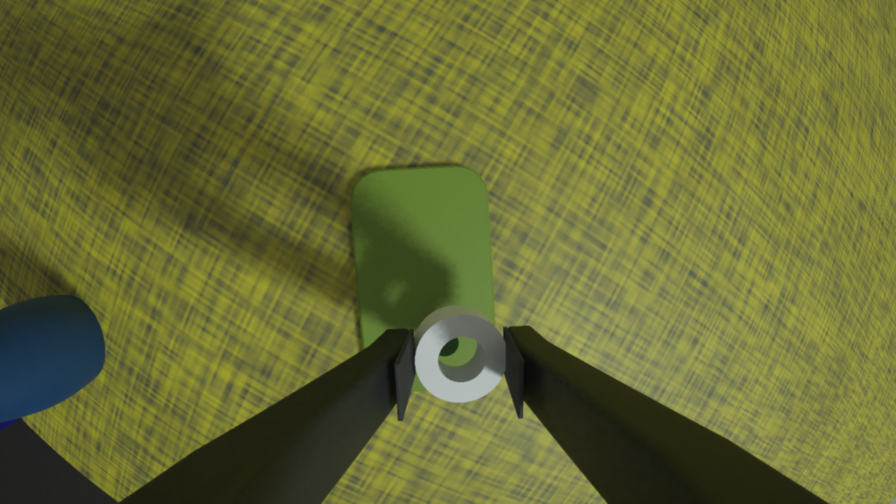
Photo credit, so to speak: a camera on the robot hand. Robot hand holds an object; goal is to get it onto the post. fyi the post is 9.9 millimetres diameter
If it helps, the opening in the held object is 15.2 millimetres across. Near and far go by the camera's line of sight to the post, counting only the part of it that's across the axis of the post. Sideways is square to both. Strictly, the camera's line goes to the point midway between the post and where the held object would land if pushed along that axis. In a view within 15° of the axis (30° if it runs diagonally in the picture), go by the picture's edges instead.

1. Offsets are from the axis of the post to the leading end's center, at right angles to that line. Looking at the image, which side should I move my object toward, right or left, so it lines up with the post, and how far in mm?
Left, 2.9 mm
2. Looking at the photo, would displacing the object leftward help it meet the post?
Yes
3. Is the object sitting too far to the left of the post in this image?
No
